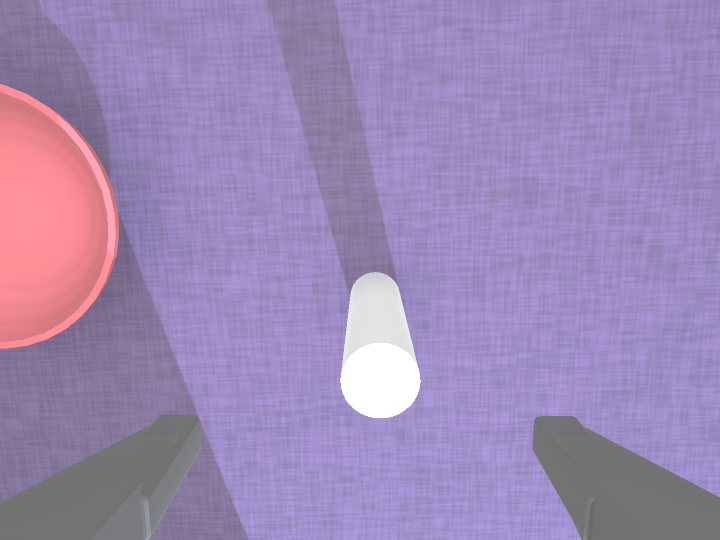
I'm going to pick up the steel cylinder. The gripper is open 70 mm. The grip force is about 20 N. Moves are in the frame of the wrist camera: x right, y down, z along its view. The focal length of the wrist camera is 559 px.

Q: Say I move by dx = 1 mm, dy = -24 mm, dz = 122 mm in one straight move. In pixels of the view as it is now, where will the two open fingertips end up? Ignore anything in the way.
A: (285, 293) and (448, 293)

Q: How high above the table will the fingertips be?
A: 28 mm

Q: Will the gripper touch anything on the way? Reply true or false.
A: true
